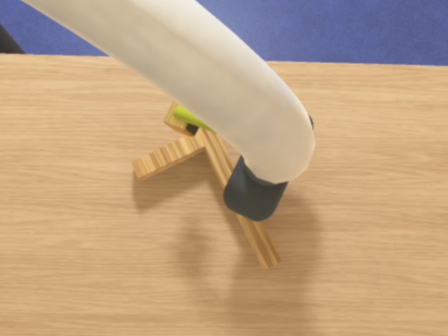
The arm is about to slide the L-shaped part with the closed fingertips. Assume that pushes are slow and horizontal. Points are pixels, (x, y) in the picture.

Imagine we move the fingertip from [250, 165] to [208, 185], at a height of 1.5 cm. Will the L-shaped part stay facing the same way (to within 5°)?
Yes.

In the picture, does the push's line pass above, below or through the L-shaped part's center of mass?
Through it

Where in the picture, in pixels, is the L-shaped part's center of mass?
[215, 183]

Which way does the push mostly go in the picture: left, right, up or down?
left
